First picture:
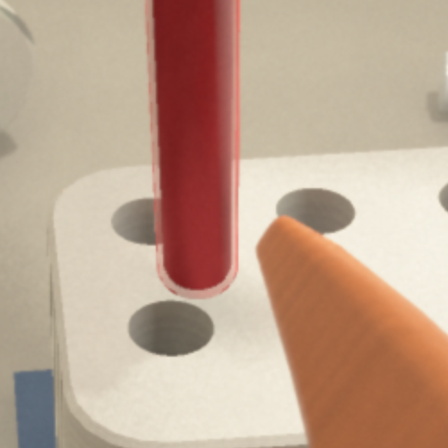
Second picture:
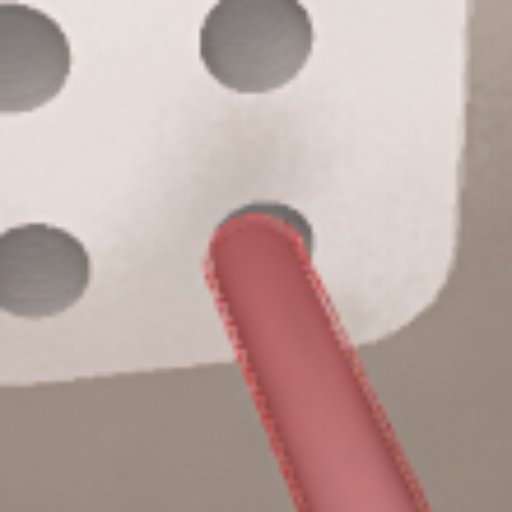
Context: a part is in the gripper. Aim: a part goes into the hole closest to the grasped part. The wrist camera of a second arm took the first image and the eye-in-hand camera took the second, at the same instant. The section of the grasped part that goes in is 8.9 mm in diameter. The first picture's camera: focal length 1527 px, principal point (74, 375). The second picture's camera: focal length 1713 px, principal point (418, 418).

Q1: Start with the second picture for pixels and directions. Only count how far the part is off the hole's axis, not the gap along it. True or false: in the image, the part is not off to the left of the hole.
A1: False
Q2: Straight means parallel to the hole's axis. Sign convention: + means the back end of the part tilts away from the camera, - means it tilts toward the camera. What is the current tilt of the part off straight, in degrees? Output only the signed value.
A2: +4
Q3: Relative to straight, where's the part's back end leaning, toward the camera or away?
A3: It's leaning away from the camera.
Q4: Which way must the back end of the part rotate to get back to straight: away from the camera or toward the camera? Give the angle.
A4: Toward the camera, 4°
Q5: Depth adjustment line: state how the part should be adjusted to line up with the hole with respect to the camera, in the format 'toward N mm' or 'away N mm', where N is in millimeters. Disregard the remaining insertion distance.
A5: away 3.5 mm
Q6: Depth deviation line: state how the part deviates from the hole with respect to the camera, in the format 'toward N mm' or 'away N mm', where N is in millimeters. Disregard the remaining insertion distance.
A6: toward 3.5 mm
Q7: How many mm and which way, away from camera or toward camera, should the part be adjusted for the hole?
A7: 3.5 mm away from the camera.
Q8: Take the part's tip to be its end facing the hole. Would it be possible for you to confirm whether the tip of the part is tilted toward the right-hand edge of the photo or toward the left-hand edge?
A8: It is tilted toward the left-hand edge.
